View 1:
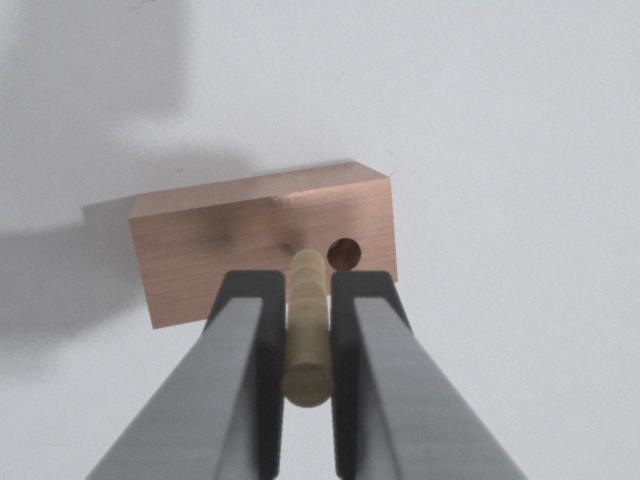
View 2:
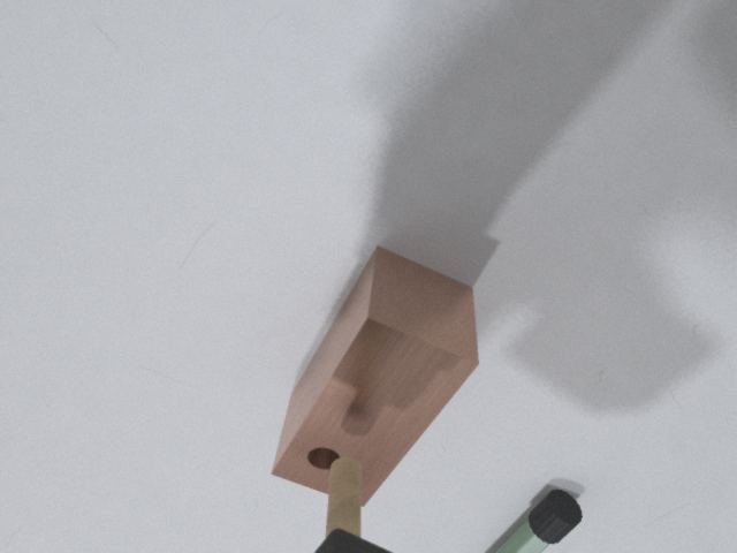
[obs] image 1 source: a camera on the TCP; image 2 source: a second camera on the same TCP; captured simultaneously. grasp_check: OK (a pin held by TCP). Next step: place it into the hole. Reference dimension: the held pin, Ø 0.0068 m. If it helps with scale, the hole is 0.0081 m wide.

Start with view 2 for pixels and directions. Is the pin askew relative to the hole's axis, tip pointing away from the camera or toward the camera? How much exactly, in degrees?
away, 12°
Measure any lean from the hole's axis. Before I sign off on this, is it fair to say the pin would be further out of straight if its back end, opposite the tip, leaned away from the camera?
No
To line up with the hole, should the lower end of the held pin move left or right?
left
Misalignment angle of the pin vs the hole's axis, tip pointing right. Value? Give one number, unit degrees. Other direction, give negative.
-3
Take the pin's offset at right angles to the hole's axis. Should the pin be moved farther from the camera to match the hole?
Yes
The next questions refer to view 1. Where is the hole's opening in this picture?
[344, 254]
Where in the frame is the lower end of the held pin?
[308, 264]
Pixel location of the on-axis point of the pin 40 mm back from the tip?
[307, 364]
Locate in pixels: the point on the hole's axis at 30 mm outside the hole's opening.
[389, 305]
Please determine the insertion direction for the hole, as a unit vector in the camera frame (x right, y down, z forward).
[-0.23, -0.27, 0.94]
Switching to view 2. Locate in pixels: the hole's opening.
[324, 458]
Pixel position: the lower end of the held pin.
[346, 469]
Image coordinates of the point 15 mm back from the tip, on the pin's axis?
[343, 522]
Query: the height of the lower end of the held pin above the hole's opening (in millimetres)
8.7 mm
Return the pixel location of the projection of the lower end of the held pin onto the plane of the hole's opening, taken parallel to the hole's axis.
[350, 438]
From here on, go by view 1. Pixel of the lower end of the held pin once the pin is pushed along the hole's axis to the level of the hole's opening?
[300, 252]
